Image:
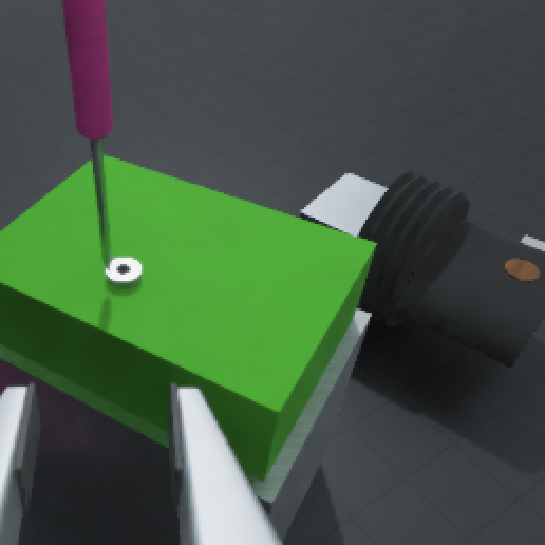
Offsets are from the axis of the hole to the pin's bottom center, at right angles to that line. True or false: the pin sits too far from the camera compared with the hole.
False

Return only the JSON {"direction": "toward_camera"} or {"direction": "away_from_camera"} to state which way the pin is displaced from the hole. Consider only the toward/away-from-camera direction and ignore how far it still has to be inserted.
{"direction": "toward_camera"}

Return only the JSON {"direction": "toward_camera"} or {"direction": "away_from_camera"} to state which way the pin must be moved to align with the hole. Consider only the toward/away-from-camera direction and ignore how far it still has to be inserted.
{"direction": "away_from_camera"}

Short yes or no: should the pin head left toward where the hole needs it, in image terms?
No

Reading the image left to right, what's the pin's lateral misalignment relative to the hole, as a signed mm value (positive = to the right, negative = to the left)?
-3.3 mm
